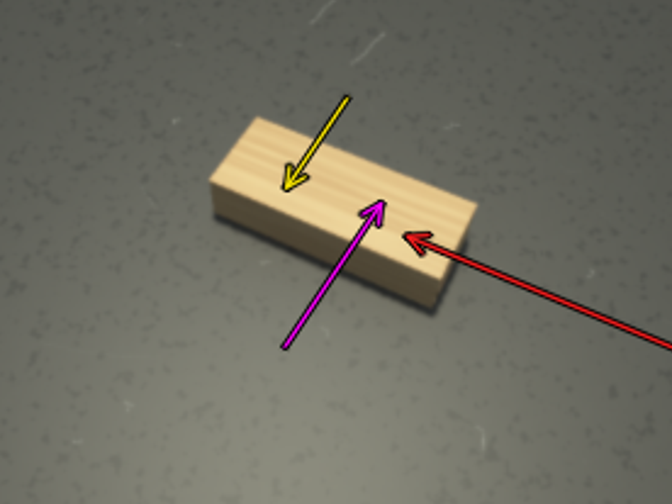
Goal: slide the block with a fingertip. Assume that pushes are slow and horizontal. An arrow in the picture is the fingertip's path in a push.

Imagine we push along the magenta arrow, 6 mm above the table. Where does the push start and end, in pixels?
From [284, 347] to [381, 203]

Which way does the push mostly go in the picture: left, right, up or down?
up

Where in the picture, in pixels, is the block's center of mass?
[340, 208]

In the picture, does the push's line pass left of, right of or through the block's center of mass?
Right of it

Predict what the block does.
It slides, and turns counterclockwise by about 30° (seen from above).
